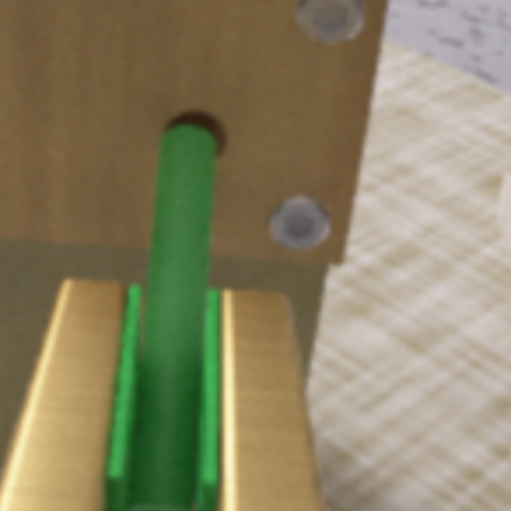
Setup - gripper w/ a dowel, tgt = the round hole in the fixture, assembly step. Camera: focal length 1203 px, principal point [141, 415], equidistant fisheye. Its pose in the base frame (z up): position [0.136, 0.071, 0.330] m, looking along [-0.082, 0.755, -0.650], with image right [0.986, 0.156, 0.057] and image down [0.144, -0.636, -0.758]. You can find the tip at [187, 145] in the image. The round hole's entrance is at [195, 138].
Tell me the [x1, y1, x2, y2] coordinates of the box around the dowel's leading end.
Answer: [159, 126, 216, 163]
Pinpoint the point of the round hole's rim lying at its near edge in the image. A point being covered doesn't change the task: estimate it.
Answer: [196, 110]
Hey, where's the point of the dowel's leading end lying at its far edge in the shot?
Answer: [187, 163]
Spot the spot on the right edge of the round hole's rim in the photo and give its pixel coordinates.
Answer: [226, 140]
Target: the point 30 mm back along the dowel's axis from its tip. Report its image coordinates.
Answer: [167, 418]
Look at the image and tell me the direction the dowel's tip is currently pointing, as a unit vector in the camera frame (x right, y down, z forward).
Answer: [0.08, -0.88, 0.47]
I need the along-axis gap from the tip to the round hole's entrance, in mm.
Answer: 2.1 mm
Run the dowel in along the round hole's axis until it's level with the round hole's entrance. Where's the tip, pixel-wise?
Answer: [188, 135]
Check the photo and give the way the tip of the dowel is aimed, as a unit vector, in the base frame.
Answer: [-0.09, 0.93, 0.36]
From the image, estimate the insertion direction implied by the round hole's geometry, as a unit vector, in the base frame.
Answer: [-0.10, 1.00, 0.00]
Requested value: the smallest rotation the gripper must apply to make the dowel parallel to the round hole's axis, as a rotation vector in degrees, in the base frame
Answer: [-21, -2, 0]
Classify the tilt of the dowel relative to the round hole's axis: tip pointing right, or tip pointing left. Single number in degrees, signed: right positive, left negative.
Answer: 1
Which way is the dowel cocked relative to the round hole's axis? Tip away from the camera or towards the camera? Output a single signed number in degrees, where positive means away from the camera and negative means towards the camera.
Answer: -21
